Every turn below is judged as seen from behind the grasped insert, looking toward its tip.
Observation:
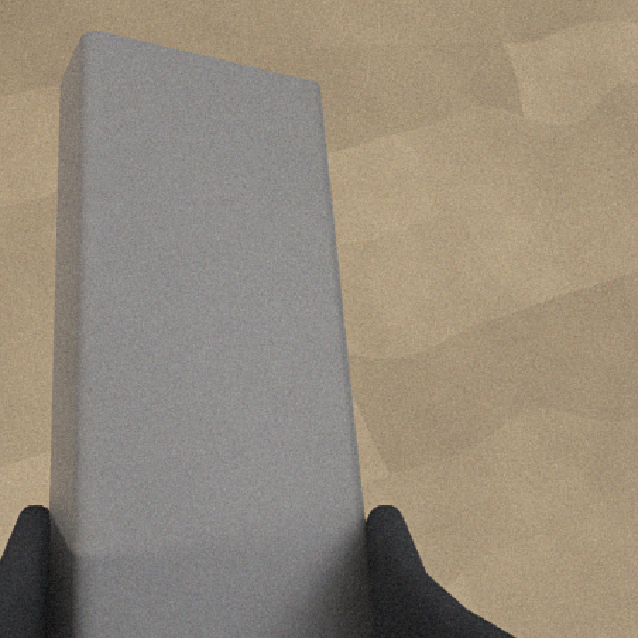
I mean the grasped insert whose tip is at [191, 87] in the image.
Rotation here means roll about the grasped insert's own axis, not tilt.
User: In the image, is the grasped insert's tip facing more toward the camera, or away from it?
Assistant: away
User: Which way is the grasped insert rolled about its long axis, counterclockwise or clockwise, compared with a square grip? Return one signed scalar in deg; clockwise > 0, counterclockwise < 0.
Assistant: +22
